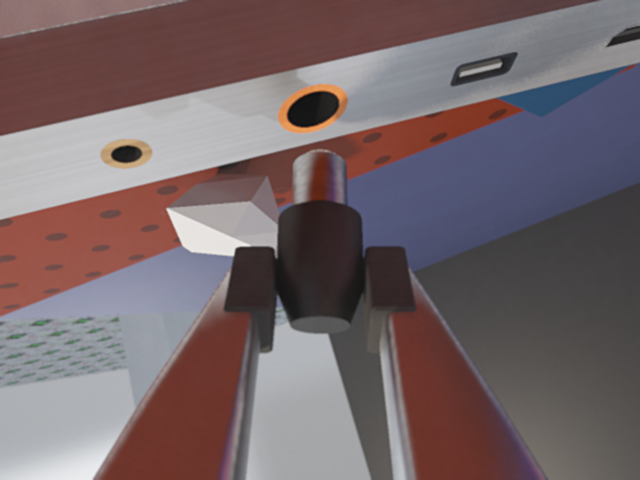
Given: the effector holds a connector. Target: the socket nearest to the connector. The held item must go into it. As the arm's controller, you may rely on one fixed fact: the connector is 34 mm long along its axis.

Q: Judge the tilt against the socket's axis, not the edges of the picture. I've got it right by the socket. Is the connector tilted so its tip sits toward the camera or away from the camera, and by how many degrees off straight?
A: Tip away from the camera, 6°

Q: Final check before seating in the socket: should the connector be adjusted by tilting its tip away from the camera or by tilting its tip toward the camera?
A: It should be adjusted by tilting its tip 6° toward the camera.

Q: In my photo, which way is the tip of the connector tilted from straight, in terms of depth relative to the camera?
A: Away from the camera

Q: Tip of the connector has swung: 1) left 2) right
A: 2

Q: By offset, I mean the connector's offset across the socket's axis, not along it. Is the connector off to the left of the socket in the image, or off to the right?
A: It's off to the left.

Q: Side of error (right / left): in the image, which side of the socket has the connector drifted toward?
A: Left

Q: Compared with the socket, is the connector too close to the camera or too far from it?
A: Too far
